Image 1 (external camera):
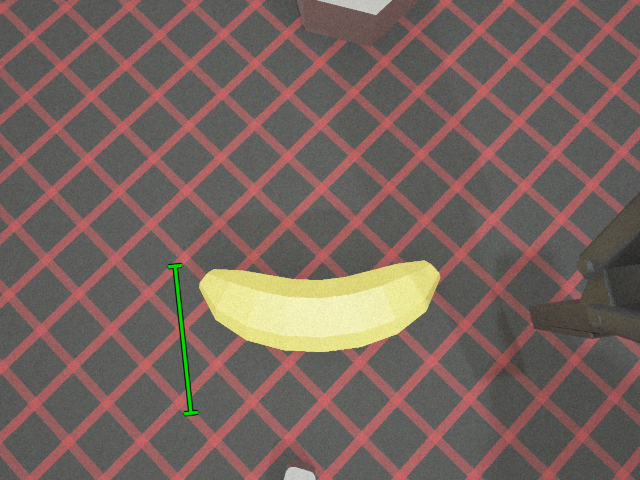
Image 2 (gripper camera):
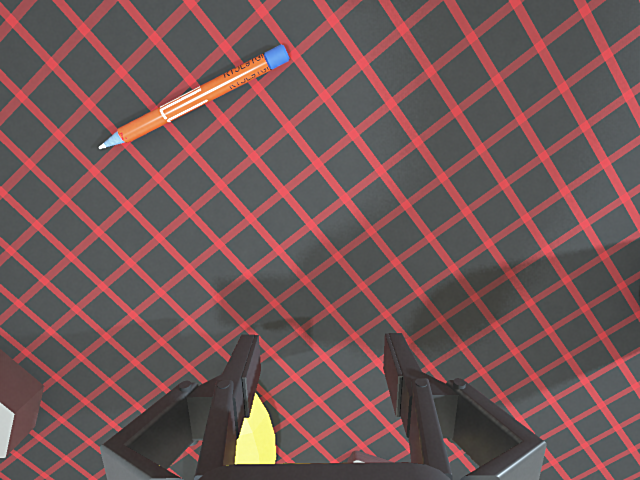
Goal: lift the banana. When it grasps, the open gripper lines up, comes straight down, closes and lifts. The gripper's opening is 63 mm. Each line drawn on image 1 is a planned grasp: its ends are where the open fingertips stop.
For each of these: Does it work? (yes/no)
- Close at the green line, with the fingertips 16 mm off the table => no
